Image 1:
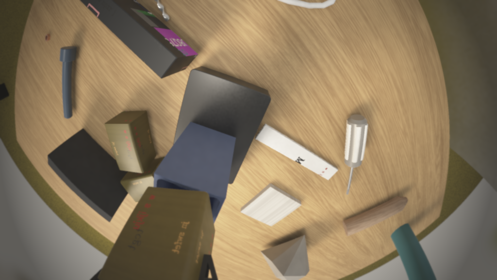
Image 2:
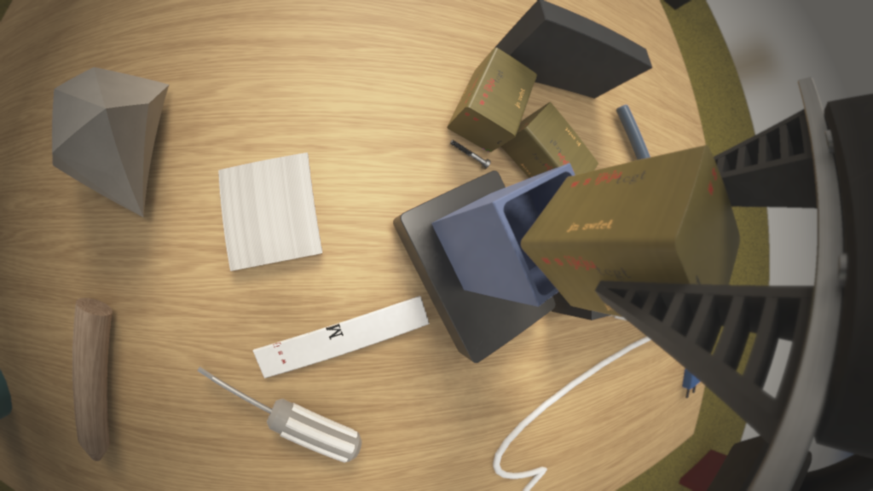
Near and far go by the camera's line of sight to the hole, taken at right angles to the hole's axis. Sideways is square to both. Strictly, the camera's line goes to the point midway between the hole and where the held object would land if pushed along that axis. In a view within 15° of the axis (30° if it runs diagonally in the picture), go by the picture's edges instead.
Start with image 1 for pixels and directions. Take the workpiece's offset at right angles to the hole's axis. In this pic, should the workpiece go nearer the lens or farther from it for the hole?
Farther
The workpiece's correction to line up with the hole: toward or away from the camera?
Away
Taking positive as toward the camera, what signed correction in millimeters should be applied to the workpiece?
-4.8 mm
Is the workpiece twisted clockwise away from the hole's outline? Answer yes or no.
No
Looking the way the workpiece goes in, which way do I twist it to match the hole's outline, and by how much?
Clockwise, 21°
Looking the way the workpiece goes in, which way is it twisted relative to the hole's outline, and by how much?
Counterclockwise, 21°
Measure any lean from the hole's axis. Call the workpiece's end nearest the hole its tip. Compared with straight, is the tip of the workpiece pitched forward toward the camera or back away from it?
The tip is pitched back away from the camera.
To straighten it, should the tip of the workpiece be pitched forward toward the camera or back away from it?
The tip should be pitched forward toward the camera.
